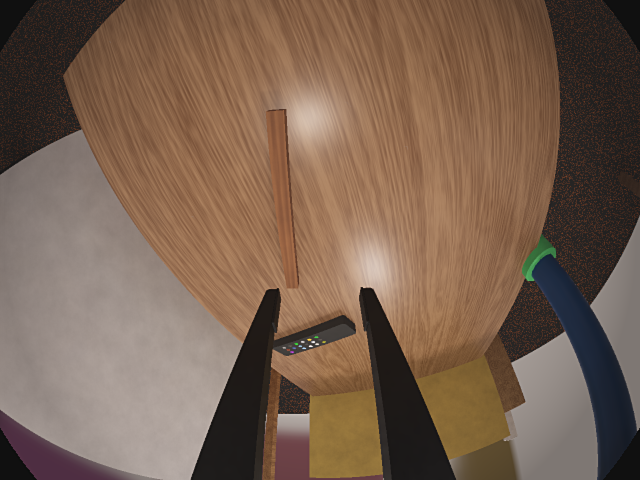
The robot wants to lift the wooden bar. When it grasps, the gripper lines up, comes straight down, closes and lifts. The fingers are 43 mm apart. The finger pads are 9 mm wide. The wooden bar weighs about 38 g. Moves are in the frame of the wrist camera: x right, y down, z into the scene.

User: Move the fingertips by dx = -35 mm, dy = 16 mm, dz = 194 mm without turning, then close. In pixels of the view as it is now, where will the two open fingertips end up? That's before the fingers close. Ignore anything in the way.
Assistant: [279, 272] and [310, 272]

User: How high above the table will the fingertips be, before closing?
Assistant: 3 mm

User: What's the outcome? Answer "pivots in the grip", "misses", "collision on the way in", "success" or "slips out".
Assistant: success

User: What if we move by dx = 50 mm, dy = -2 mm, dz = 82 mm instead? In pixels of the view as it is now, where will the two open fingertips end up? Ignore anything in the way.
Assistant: [352, 270] and [397, 268]

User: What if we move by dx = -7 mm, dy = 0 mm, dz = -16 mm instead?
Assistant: [260, 300] and [350, 300]

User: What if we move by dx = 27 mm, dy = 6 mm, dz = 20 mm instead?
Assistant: [328, 295] and [394, 292]

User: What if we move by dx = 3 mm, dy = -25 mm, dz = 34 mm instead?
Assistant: [293, 245] and [356, 244]
